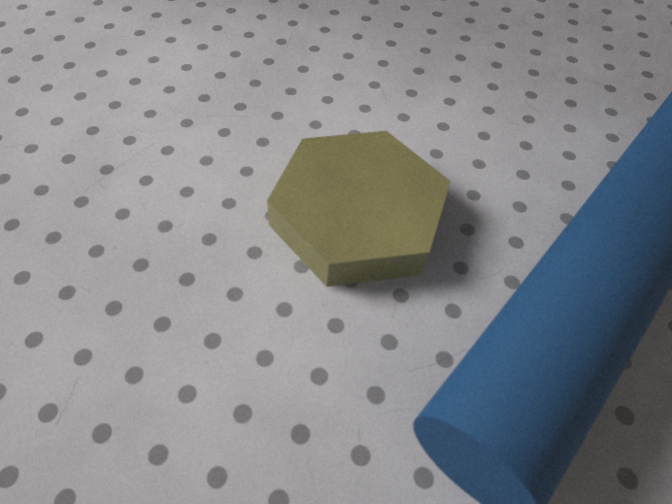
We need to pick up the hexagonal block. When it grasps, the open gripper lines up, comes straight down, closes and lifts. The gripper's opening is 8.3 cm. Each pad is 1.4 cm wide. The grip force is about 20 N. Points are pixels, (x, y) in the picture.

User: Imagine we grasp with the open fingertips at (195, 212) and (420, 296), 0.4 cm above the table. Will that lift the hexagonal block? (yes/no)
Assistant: no
